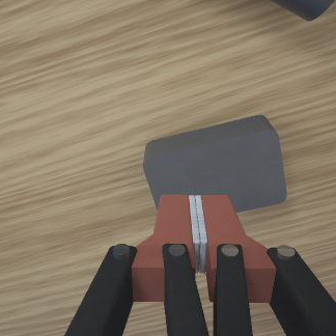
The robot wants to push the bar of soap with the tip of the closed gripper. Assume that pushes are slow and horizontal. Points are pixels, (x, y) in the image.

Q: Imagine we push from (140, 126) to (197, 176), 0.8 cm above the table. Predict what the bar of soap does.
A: It slides, and turns counterclockwise by about 20° (seen from above).
